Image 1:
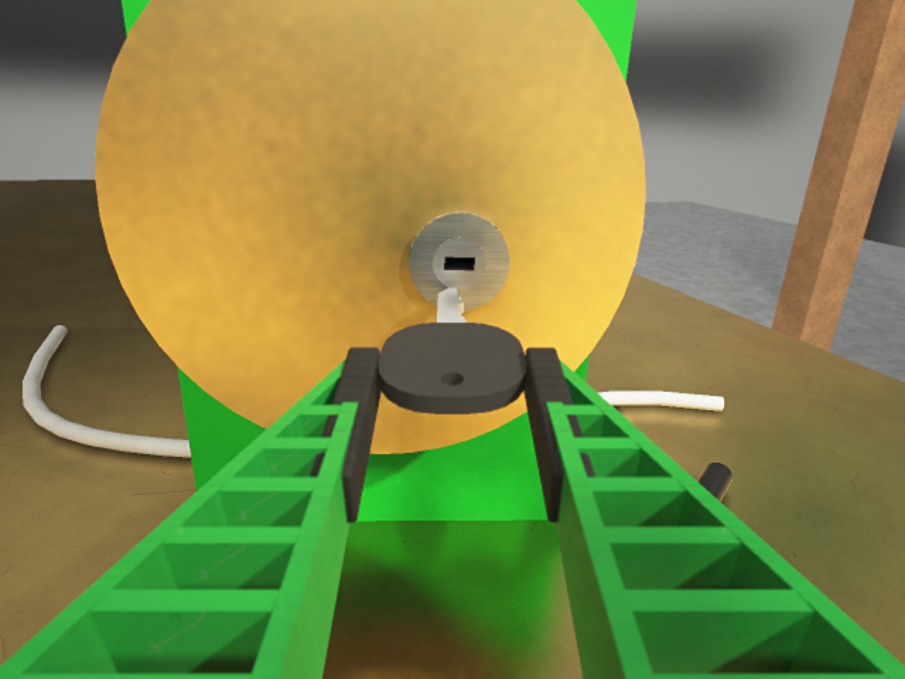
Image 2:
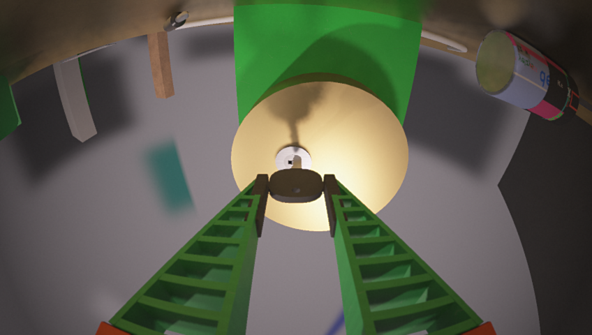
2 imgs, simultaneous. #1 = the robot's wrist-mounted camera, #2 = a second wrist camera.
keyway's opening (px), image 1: [459, 263]
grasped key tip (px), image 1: [452, 292]
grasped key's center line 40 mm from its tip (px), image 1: [452, 390]
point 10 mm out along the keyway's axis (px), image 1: [462, 275]
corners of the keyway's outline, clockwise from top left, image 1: [444, 256], [475, 257], [474, 270], [444, 270]
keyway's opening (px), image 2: [293, 162]
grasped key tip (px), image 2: [295, 156]
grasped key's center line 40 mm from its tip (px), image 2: [295, 194]
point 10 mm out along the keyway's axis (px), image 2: [292, 171]
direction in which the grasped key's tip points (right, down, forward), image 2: [0.00, -0.48, 0.87]
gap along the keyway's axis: 2.7 mm
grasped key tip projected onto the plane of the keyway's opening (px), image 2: [296, 154]
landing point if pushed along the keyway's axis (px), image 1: [451, 289]
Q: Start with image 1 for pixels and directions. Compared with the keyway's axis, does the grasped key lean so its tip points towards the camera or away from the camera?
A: towards
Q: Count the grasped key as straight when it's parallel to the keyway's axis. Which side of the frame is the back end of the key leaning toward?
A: Left
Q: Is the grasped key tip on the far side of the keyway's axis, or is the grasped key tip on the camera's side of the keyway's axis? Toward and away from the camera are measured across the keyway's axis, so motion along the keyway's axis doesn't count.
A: far side
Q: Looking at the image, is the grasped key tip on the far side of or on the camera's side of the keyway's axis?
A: far side
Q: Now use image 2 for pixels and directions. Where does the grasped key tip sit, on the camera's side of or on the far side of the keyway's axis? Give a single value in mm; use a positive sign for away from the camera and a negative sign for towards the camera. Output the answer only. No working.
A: -6.3
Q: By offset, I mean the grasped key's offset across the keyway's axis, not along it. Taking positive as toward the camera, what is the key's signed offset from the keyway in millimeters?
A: +6.3 mm
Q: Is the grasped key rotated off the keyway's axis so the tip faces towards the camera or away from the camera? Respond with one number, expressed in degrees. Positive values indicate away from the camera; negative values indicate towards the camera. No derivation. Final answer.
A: 7
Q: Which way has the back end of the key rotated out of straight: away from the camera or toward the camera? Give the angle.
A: Toward the camera, 7°
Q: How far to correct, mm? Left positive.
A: 1.2 mm
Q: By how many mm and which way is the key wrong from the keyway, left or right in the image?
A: 1.2 mm right
